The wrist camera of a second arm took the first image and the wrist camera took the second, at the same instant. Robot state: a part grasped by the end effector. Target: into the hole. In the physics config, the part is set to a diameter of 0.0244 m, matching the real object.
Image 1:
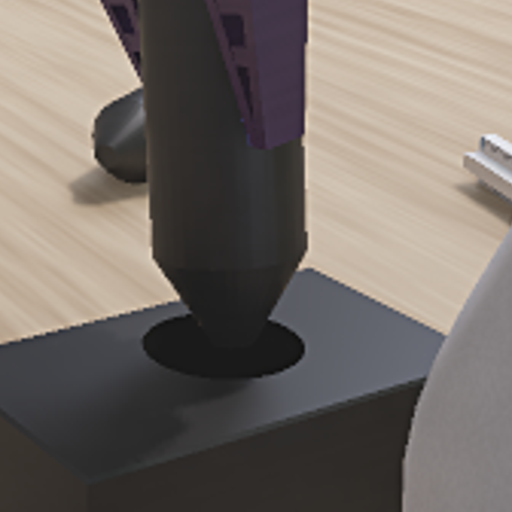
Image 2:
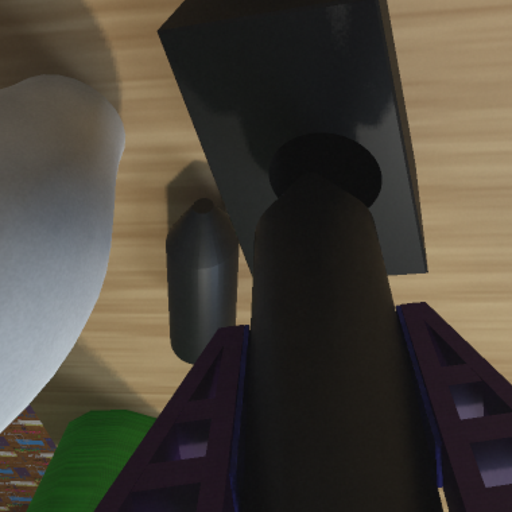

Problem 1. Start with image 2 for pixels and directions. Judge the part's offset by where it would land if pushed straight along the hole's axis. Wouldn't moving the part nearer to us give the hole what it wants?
Yes
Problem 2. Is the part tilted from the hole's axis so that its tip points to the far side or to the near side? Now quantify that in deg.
2° to the far side
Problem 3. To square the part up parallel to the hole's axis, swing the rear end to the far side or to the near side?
far side
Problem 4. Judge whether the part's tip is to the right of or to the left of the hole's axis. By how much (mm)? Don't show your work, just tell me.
3 mm left
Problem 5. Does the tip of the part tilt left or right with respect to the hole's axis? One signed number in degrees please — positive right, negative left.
-10
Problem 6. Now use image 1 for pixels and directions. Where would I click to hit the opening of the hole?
x=223, y=344
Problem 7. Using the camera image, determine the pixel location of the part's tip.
x=233, y=342
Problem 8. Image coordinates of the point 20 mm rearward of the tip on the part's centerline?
x=227, y=219
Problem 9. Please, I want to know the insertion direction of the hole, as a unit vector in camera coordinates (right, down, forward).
[0.00, 0.93, 0.37]
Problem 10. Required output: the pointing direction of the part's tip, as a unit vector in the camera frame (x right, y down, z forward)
[0.07, 0.97, 0.21]
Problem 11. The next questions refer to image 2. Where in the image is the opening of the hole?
x=324, y=178
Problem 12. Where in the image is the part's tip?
x=310, y=184
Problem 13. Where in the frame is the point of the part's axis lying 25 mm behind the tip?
x=319, y=280
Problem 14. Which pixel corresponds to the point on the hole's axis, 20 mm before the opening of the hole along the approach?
x=316, y=251
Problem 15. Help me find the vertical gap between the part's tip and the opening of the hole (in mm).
2
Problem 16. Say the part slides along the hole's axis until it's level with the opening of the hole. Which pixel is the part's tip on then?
x=311, y=179
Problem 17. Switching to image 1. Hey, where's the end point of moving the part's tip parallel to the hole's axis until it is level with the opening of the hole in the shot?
x=233, y=351
